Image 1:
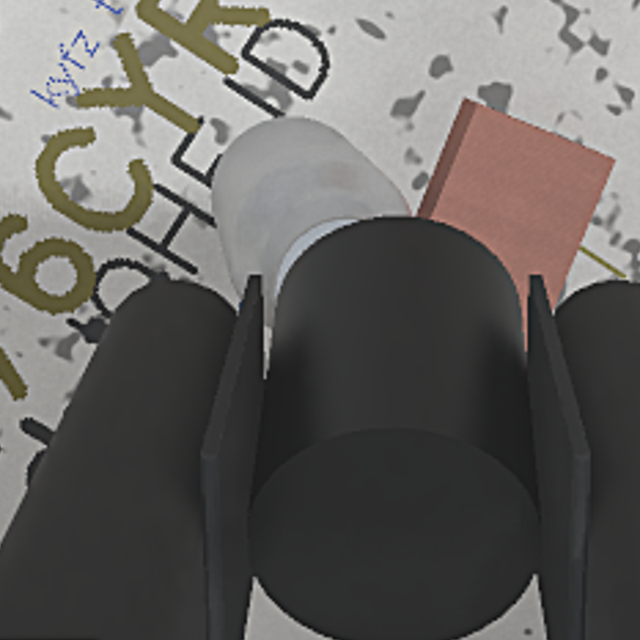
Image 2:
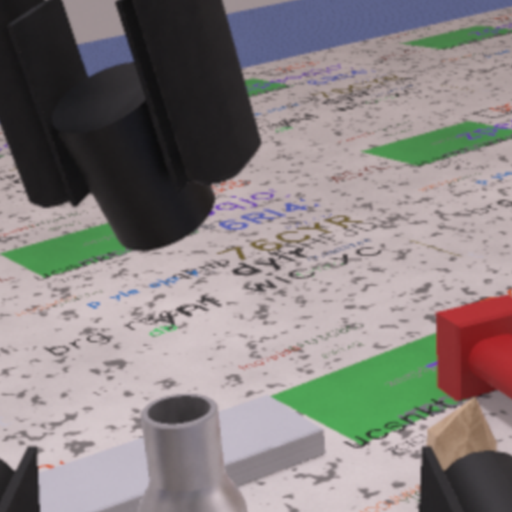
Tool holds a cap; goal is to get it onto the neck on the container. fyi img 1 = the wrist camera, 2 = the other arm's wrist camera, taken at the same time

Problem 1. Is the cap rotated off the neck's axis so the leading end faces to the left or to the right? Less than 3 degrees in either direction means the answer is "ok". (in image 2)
Right
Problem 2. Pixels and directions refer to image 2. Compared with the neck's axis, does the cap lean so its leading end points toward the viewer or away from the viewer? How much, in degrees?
16 degrees away
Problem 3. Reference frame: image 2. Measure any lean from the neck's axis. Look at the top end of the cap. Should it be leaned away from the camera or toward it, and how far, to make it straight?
Away from the camera, 16 degrees
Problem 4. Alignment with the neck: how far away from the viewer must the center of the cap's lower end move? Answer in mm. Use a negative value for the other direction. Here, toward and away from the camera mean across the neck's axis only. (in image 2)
-5
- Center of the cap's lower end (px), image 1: (398, 319)
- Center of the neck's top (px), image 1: (347, 289)
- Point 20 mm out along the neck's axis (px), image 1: (371, 329)
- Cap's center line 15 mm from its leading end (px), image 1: (396, 427)
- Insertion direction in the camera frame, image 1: [-0.15, -0.17, 0.97]
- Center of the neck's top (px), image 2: (178, 409)
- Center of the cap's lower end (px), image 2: (165, 215)
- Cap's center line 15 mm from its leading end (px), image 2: (134, 155)
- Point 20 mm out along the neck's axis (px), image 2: (167, 321)
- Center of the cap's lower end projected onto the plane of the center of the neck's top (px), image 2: (187, 398)
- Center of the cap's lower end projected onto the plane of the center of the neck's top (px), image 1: (343, 239)
